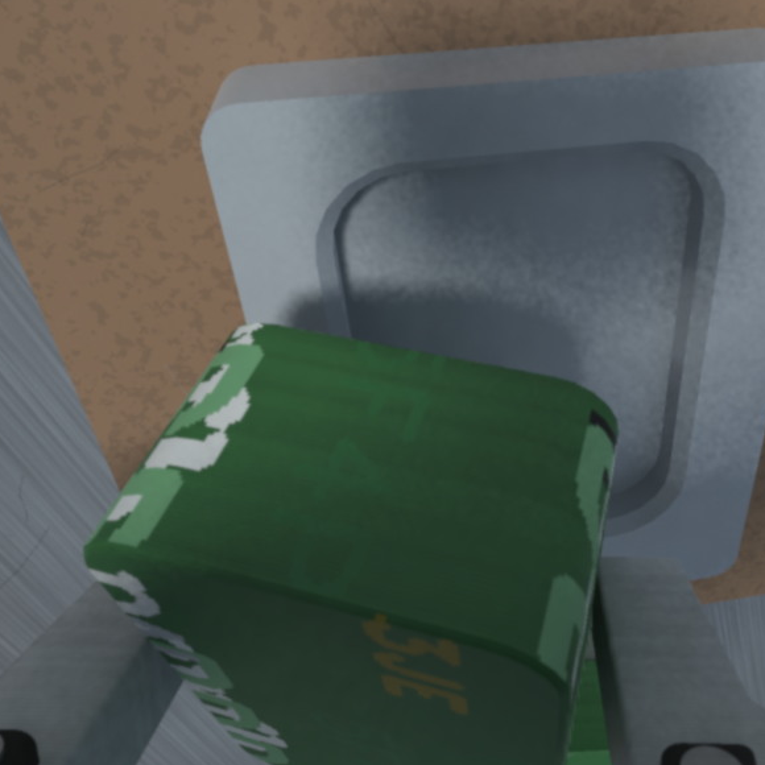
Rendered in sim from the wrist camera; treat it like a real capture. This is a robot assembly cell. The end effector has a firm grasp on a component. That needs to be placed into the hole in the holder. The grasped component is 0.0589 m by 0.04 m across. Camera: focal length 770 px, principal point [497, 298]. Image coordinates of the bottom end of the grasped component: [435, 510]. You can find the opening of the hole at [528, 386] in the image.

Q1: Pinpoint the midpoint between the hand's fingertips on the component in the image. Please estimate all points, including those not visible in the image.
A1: [401, 592]
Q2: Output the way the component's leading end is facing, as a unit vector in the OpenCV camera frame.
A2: [0.26, -0.68, 0.68]
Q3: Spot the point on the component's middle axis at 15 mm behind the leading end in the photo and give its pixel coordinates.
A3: [391, 634]
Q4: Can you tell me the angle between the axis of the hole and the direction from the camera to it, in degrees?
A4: 41
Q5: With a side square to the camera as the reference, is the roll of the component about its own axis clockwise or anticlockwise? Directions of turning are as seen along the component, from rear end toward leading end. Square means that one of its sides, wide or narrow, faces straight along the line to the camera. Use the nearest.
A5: Anticlockwise
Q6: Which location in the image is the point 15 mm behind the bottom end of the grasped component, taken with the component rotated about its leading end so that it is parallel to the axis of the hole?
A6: [448, 623]
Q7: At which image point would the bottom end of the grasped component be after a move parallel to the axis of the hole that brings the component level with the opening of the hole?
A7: [423, 405]
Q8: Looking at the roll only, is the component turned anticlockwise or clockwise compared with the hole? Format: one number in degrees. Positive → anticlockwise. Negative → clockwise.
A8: -1
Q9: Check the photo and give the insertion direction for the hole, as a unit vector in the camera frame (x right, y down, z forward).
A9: [-0.16, -0.54, 0.82]
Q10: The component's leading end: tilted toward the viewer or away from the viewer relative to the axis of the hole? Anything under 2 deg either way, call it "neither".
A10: Toward
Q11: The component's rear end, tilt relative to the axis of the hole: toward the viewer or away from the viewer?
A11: Away
